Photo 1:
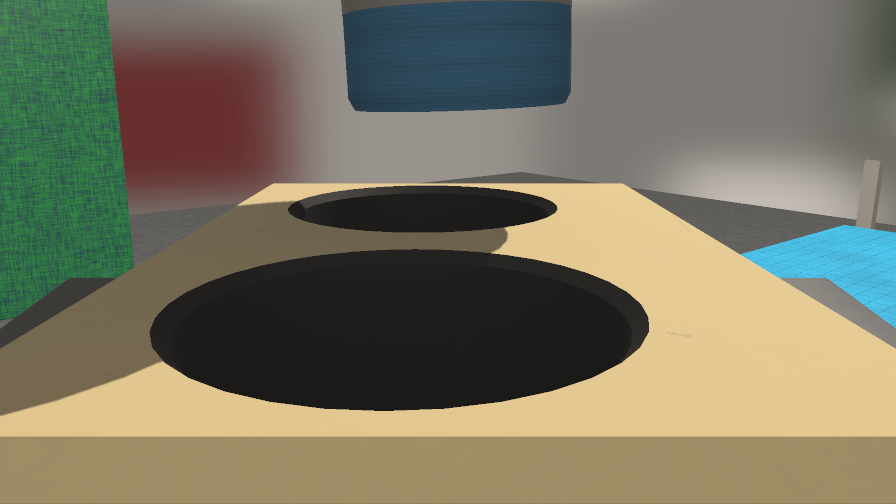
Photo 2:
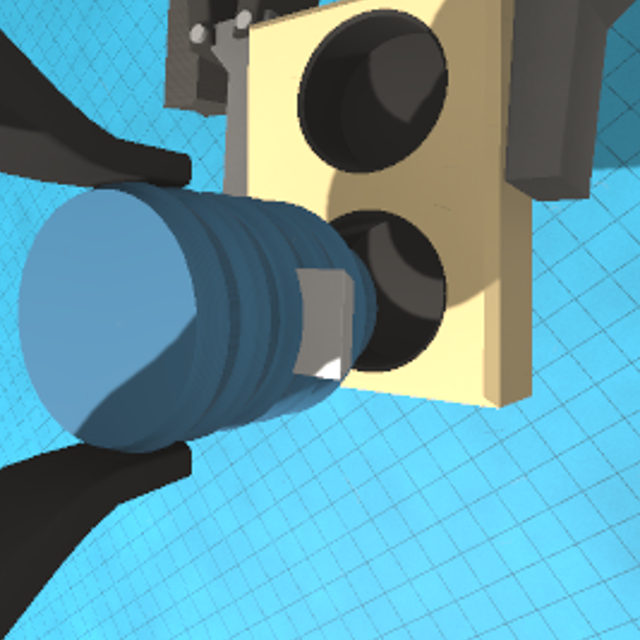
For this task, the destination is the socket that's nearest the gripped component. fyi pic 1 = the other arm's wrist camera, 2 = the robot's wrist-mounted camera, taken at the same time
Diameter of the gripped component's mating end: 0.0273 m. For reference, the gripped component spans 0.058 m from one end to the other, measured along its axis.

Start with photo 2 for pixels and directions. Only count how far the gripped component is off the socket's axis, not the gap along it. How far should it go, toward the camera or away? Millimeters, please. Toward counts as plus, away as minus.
+4.7 mm
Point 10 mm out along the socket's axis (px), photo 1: [422, 123]
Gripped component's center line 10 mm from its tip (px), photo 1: [457, 21]
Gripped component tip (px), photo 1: [459, 105]
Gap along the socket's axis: 12.0 mm

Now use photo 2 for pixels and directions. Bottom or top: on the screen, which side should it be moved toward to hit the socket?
top

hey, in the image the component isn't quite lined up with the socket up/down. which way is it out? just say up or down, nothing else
down
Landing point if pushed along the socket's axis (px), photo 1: [459, 201]
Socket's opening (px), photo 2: [365, 290]
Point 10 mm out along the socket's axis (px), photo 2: [340, 291]
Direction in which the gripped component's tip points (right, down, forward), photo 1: [0.04, 0.97, 0.24]
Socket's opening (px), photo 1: [423, 204]
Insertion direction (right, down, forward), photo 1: [0.00, 0.97, 0.24]
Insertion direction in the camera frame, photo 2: [0.71, 0.01, 0.71]
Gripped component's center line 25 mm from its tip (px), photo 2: [239, 308]

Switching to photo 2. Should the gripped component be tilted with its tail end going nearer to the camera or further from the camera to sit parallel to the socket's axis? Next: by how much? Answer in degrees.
2° further

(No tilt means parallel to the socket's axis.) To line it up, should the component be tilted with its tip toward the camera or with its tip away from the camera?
Tilt it 2° with its tip toward the camera.
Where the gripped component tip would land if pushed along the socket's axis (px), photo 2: [345, 302]
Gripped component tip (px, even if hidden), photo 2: [313, 304]

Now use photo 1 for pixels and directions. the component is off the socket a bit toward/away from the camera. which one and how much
away, 2.5 mm

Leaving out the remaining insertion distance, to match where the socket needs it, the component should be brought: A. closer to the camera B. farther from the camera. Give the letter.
A

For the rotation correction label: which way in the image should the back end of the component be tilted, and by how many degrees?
Right, 2°

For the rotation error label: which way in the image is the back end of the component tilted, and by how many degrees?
Left, 2°
